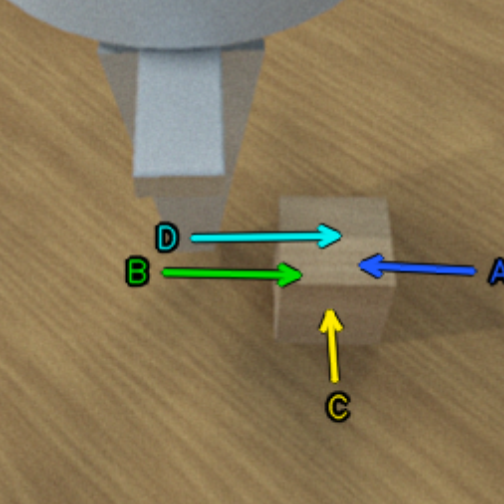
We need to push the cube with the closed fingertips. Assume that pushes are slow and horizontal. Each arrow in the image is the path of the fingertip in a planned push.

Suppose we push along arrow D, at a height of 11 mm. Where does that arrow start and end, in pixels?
From (193, 238) to (336, 235)

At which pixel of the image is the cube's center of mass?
(329, 271)

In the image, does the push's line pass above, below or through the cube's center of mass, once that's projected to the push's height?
Above it

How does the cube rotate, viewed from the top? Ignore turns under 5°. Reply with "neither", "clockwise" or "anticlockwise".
clockwise
